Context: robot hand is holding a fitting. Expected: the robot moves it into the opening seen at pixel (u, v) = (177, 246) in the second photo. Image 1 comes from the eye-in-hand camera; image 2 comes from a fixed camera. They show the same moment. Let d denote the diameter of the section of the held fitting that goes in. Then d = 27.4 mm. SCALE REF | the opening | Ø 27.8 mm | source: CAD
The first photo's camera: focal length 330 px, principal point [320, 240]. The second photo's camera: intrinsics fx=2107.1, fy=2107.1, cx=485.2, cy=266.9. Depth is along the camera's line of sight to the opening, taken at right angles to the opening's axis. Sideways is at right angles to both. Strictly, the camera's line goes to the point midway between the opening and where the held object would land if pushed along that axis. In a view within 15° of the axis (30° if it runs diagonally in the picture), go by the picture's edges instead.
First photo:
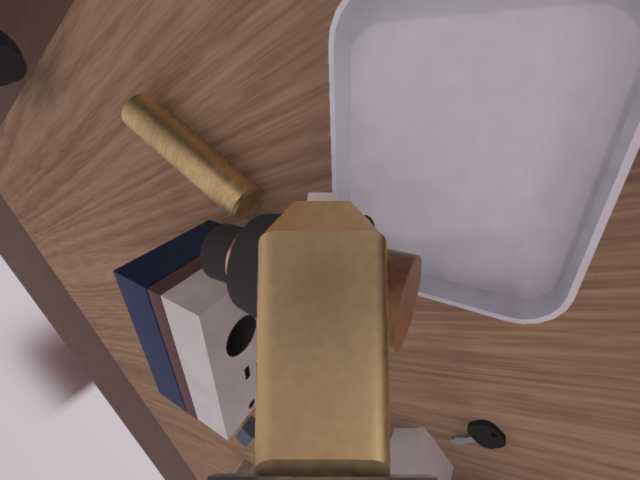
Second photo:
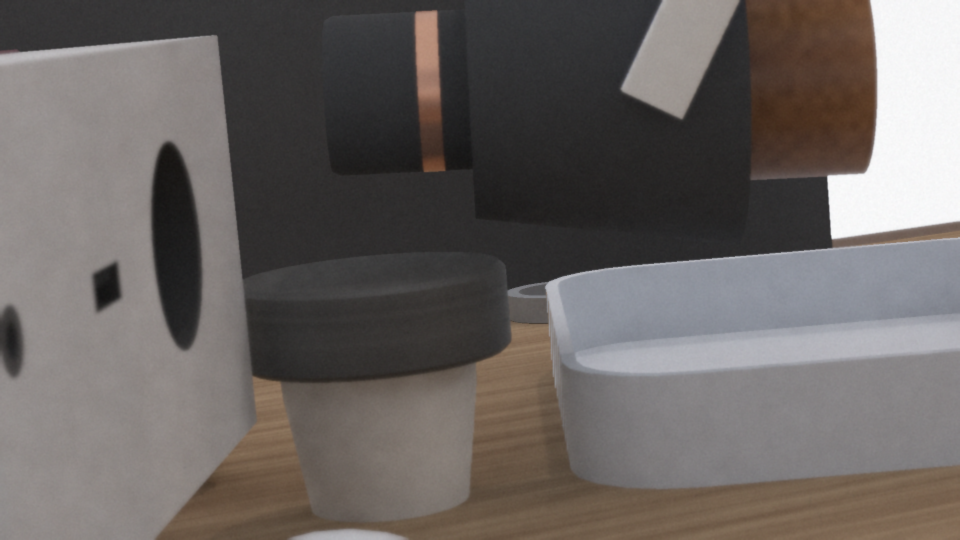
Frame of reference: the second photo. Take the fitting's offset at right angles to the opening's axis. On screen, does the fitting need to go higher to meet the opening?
No

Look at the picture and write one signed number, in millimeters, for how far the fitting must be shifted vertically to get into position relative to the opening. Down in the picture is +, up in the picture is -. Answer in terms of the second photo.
+20.7 mm

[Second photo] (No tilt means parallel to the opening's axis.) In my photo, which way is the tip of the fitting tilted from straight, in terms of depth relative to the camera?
Toward the camera

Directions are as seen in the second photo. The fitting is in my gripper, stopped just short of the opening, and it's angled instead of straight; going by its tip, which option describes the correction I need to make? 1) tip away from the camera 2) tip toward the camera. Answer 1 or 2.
1

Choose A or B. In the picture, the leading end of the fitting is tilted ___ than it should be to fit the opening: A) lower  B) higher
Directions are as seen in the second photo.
B

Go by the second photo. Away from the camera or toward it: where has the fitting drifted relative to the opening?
Away from it

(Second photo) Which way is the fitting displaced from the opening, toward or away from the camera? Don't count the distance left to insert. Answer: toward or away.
away

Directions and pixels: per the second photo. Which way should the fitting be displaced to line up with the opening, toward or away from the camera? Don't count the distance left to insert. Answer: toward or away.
toward
